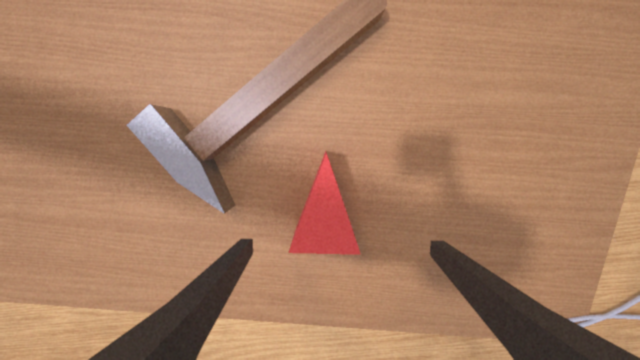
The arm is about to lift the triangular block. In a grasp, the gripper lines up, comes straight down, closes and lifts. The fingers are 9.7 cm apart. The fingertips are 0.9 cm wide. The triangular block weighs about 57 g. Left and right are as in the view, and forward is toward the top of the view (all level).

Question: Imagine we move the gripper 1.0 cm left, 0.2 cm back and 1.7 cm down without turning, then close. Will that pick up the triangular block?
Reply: No.

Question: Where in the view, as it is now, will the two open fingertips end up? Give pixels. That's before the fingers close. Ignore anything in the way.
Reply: (244, 236) and (401, 237)

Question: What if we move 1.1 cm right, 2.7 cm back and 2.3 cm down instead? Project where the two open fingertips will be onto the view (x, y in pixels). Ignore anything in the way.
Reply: (281, 267) and (428, 269)

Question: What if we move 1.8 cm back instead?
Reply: (254, 274) and (427, 276)

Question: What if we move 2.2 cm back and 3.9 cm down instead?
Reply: (270, 250) and (404, 251)
